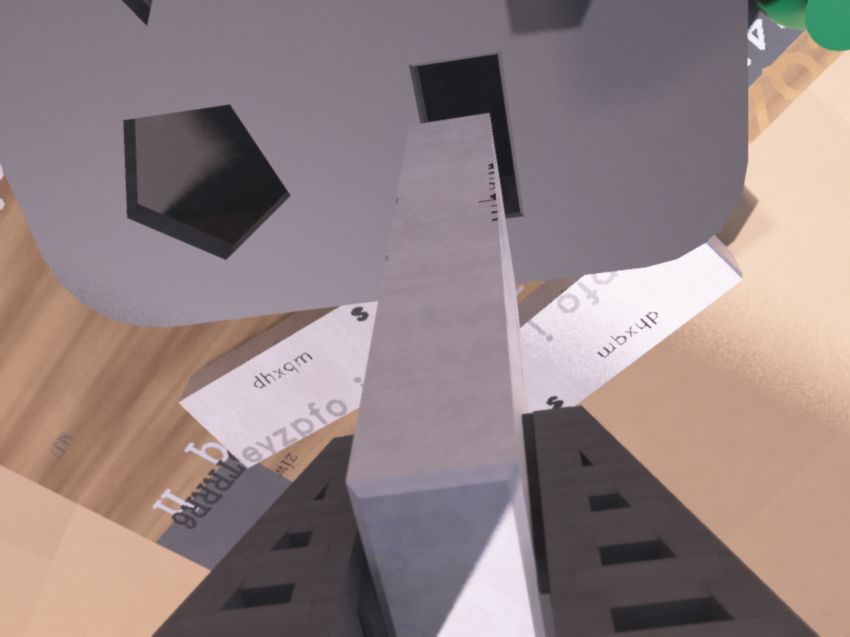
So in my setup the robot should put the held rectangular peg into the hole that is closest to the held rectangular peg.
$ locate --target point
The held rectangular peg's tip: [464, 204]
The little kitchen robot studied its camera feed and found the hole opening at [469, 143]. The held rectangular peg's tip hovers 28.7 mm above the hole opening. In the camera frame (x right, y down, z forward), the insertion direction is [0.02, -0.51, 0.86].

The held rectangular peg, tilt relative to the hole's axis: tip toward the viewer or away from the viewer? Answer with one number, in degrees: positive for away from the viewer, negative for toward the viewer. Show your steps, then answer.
If it were straight, the held rectangular peg would be seen about 26° from end-on
It's seen about 22° from end-on
Its rear end leans 26 - 22 = 4° toward the viewer, so its tip points away from the viewer
So: +4

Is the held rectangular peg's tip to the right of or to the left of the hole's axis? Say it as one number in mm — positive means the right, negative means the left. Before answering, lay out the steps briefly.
Tip at [464, 204], hole at [469, 143]
Gap along the axis ≈ 28.7 mm
Pushed straight in, it lands at [468, 132]
Its miss has a component of 1.5 px to the left
Scale that way ≈ 5.68 px/mm
Offset = 1.5 / 5.68 = 0.3 mm
So: -0.3

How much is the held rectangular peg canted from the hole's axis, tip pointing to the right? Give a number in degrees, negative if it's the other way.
-1

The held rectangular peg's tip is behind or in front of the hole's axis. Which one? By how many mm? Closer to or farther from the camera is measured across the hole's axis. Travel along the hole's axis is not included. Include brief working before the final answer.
Tip at [464, 204], hole at [469, 143]
Gap along the axis ≈ 28.7 mm
Pushed straight in, it lands at [468, 132]
Its miss has a component of 11.1 px toward the viewer
Scale that way ≈ 5.33 px/mm
Offset = 11.1 / 5.33 = 2.1 mm
So: In front, 2.1 mm

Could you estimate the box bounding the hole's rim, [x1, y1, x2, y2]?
[412, 54, 520, 224]

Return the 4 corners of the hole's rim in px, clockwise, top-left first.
[412, 67], [497, 54], [520, 213], [443, 224]

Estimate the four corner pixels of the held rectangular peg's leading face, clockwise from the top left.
[416, 128], [484, 117], [508, 275], [446, 284]

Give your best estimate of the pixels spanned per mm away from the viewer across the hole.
5.3

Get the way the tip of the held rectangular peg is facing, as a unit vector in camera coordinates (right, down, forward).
[0.00, -0.46, 0.89]

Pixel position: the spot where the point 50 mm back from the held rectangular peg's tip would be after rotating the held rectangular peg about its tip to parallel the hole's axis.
[452, 422]
